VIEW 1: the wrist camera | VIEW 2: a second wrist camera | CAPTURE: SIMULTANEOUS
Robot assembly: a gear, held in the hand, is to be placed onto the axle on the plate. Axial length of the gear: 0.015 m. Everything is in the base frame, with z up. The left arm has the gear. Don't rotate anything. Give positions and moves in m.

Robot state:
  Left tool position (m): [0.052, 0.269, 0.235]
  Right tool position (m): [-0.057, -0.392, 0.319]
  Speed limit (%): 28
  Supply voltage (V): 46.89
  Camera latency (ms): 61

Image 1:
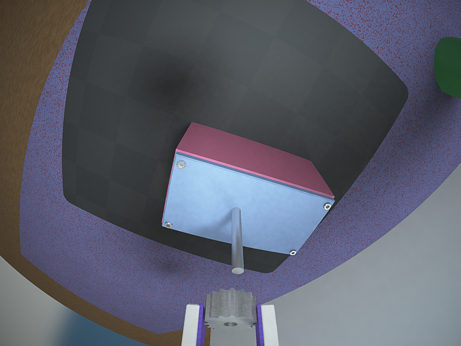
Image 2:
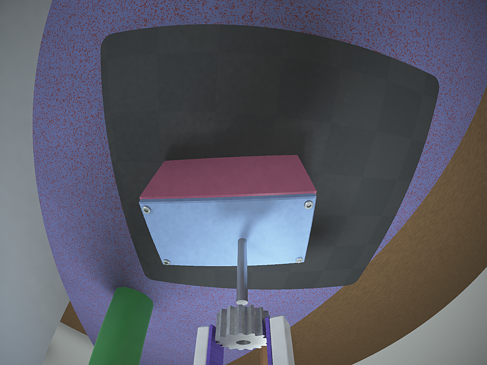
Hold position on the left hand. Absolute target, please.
[0.052, 0.269, 0.235]
